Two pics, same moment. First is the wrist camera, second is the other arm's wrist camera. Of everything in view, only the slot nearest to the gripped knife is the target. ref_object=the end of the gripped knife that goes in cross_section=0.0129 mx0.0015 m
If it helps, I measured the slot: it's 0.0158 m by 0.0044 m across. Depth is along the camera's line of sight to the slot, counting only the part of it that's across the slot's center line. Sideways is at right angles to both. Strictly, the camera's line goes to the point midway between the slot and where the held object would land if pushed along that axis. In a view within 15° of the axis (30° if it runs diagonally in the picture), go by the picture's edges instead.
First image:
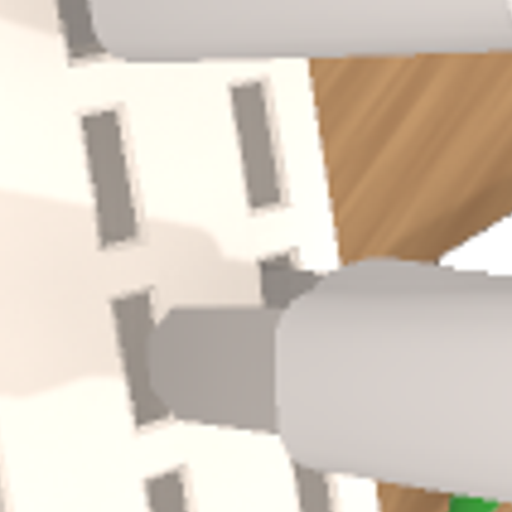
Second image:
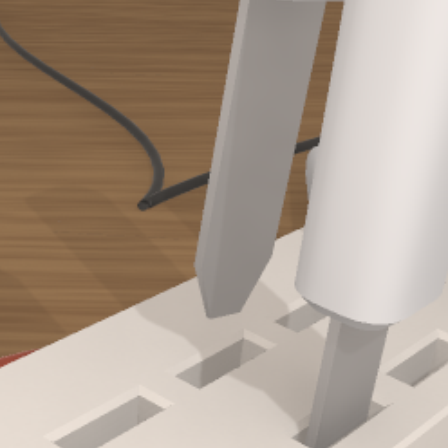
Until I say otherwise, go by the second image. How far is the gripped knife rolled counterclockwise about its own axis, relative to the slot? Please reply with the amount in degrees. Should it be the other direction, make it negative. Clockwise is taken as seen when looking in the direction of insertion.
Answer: -10
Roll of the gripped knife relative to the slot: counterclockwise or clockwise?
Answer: clockwise
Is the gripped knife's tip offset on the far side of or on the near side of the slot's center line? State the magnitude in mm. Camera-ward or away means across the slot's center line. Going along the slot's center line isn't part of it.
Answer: 1.9 mm to the far side
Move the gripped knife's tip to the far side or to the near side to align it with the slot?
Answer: near side
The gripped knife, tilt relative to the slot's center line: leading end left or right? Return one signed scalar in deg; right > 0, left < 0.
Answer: -3
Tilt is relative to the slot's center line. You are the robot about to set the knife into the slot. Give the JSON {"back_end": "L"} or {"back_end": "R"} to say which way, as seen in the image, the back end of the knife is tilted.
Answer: {"back_end": "R"}
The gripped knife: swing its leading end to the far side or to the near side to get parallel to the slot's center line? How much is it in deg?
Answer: 4 degrees to the far side
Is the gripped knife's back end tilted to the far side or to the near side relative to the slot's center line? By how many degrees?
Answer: 4 degrees to the far side
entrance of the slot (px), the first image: (145, 360)
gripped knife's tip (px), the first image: (151, 360)
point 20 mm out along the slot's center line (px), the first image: (223, 381)
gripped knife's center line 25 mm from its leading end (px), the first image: (251, 368)
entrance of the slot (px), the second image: (222, 357)
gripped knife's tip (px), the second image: (223, 314)
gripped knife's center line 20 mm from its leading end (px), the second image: (251, 172)
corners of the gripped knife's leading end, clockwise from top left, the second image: (206, 317), (236, 310), (240, 312), (210, 319)
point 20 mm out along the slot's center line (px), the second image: (241, 223)
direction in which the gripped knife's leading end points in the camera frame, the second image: [-0.14, 0.84, 0.52]
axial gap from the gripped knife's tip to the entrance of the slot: 5.6 mm
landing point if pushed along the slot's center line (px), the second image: (218, 349)
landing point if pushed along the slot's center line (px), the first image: (130, 354)
